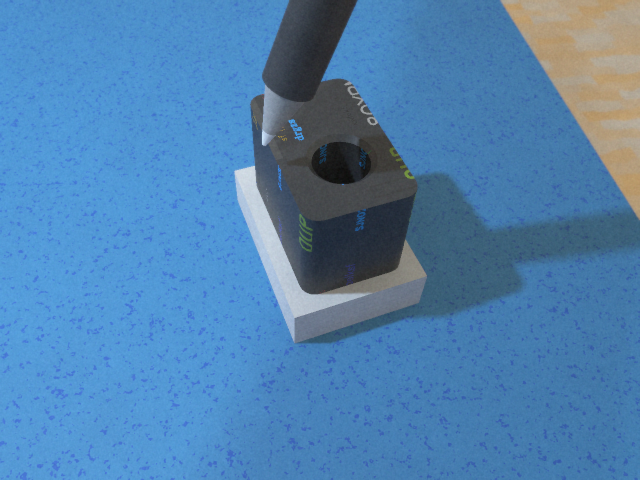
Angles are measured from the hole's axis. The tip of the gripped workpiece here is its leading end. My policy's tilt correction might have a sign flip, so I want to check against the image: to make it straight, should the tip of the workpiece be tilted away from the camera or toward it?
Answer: The tip should be tilted away from the camera.
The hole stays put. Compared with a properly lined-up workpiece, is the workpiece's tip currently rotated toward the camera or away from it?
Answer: The tip is rotated 7° toward the camera.
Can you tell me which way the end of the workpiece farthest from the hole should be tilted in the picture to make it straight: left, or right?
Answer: Left
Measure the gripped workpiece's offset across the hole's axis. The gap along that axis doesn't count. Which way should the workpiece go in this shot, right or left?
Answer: It should go right.
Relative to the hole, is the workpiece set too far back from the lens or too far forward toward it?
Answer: Too far forward toward the lens, 3.9 mm.
